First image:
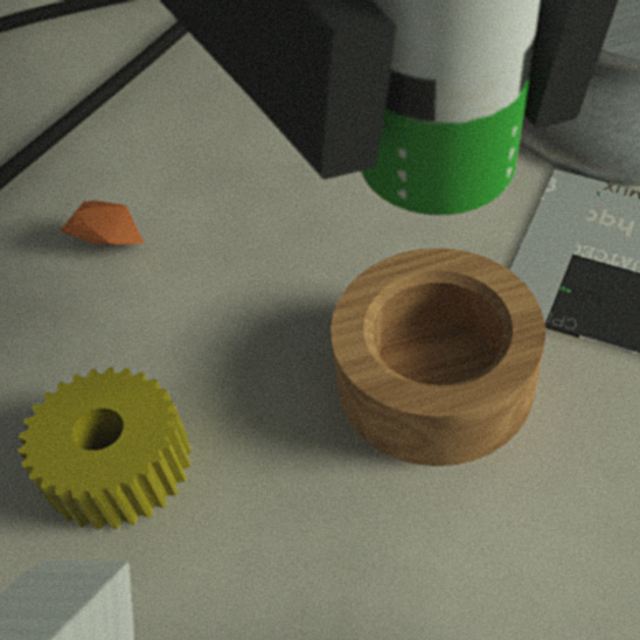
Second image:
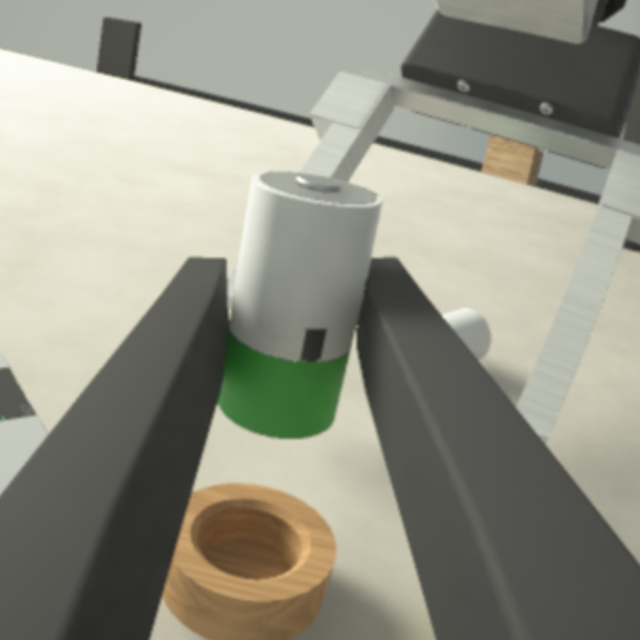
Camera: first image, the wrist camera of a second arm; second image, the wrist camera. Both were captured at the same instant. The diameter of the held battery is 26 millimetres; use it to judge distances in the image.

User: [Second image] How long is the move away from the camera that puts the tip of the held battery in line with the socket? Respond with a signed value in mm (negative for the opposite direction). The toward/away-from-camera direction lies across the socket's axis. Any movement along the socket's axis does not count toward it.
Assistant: +1.6
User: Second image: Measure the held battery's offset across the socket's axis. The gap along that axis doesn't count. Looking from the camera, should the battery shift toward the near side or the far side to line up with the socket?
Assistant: Far side
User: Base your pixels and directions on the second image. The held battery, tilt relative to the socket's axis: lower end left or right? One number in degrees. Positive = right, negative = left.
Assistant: -0.3
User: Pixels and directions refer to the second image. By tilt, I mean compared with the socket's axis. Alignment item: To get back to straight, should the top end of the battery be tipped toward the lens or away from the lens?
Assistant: The top end should be tipped 2.3° toward the lens.
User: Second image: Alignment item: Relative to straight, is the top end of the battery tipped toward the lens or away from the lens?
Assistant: The top end is tipped 2.3° away from the lens.
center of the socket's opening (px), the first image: (438, 326)
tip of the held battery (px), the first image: (437, 159)
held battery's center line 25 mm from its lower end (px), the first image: (442, 23)
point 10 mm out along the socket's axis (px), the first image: (439, 294)
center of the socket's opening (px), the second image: (250, 537)
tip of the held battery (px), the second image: (276, 407)
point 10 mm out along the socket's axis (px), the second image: (256, 509)
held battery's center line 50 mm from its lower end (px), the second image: (318, 186)
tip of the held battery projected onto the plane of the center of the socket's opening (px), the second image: (250, 541)
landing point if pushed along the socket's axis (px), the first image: (434, 320)
